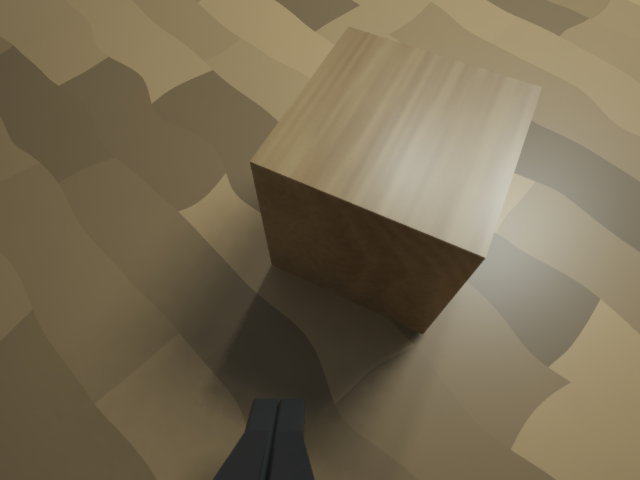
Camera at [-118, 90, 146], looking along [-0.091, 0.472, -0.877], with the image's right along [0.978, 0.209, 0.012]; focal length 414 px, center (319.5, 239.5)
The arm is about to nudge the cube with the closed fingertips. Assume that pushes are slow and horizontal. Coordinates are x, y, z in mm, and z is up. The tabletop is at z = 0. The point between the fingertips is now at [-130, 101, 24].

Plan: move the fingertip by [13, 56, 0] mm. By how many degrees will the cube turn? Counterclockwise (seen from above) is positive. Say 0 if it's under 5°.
0

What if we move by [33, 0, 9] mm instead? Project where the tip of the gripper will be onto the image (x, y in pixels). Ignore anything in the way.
[406, 437]

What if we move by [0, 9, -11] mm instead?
[289, 384]

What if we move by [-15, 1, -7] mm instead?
[232, 397]
